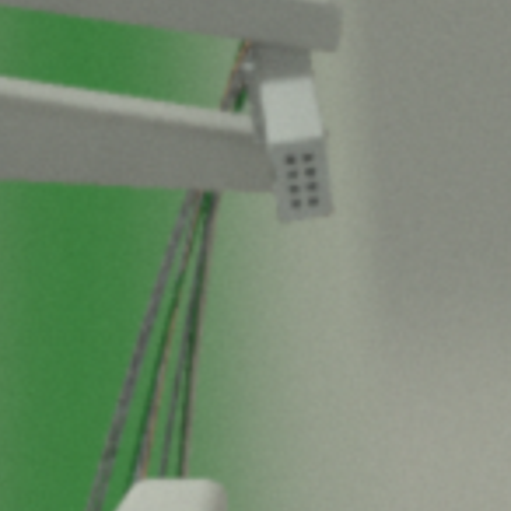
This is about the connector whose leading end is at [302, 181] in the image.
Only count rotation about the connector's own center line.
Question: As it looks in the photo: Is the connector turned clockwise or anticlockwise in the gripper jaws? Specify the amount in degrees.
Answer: Anticlockwise, 12°
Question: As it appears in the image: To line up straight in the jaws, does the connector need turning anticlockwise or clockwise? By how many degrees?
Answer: Clockwise, 12°
